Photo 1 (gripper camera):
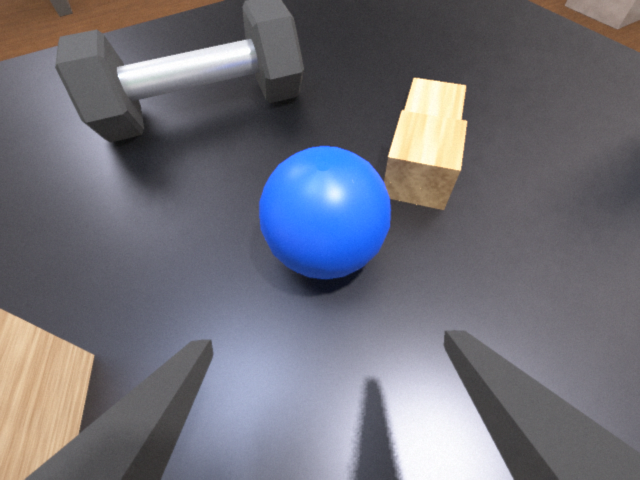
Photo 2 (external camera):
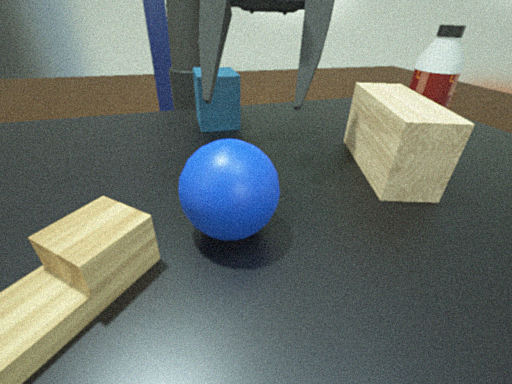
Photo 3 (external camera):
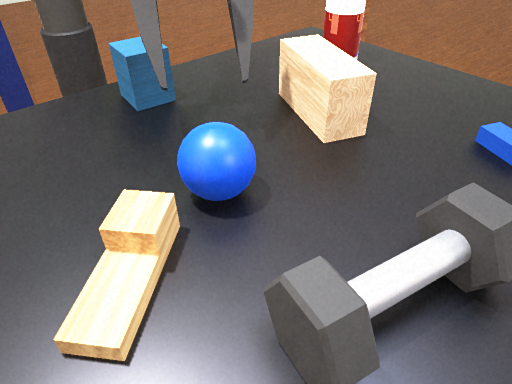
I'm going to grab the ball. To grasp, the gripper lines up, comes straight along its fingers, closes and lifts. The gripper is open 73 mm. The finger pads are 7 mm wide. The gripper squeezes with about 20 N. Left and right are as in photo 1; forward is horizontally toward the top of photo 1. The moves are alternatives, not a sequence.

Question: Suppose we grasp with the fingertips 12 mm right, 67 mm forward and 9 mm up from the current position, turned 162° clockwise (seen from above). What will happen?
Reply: The fingers miss it, and close on air.

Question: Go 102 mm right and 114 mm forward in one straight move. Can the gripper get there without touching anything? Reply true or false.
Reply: true

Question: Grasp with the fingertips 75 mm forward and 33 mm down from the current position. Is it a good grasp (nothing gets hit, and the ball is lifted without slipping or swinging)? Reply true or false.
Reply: true

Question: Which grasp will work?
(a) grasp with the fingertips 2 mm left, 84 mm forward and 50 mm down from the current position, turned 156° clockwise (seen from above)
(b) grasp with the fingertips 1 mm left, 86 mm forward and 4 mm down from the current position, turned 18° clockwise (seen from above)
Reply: (a)

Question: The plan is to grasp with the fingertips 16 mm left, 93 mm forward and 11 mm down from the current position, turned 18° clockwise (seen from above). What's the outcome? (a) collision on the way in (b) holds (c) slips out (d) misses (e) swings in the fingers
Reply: a

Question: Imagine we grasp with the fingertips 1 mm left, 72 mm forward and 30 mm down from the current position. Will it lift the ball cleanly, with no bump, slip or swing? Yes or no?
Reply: Yes

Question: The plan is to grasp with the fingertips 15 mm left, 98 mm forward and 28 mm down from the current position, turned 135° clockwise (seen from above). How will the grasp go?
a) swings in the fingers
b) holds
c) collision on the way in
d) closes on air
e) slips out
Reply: e

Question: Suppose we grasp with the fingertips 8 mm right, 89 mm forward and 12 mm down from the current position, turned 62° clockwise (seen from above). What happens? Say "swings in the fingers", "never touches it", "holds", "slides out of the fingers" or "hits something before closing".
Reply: slides out of the fingers

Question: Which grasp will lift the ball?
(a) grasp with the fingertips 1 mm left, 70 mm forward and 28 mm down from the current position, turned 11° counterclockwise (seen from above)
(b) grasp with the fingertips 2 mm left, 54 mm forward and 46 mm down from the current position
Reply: (a)
